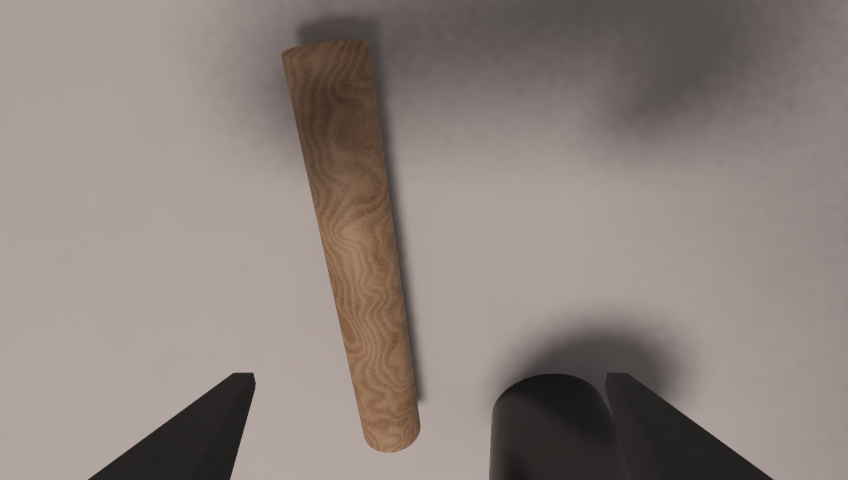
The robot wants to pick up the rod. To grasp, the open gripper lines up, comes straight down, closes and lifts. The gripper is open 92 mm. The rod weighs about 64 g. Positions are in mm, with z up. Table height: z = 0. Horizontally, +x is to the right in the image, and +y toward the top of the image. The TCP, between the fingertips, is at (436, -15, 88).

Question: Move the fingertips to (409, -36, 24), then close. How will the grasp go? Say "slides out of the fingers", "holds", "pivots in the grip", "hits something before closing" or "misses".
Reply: slides out of the fingers

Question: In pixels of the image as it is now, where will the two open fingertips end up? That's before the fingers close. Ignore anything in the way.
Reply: (242, 296) and (479, 296)
